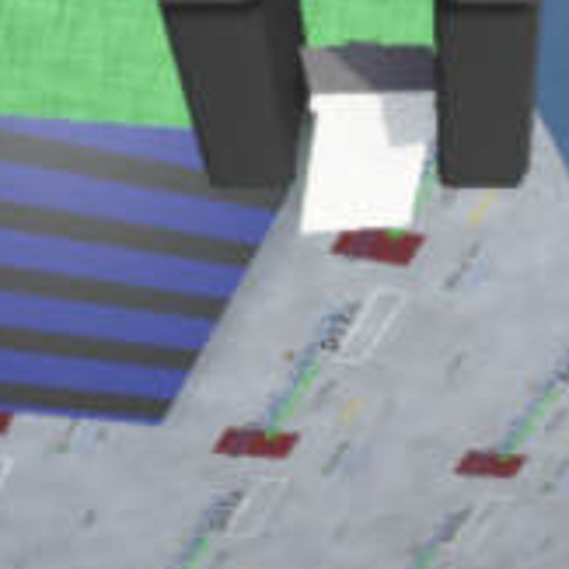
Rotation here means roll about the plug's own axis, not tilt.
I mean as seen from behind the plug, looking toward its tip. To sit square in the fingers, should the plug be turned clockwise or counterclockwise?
Clockwise
